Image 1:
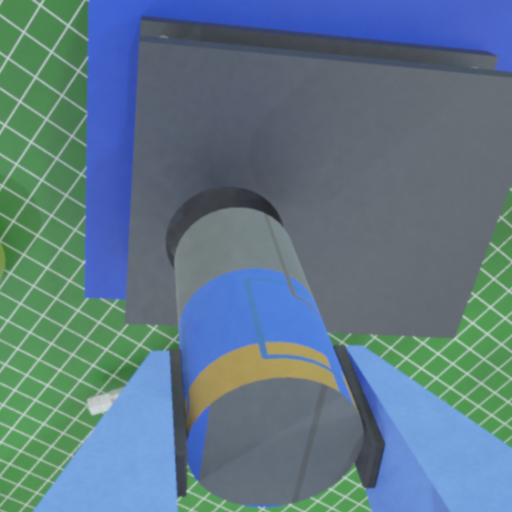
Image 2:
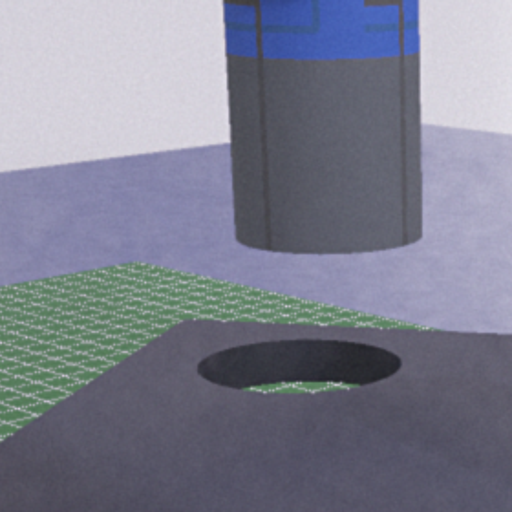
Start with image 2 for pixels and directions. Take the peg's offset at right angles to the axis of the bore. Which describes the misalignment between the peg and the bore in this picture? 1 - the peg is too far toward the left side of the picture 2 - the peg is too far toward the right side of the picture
2

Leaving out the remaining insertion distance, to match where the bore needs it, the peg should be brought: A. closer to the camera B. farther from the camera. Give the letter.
B

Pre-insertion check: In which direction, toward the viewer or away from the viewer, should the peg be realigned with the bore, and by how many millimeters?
Away from the viewer, 0.9 mm

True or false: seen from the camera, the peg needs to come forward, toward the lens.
False
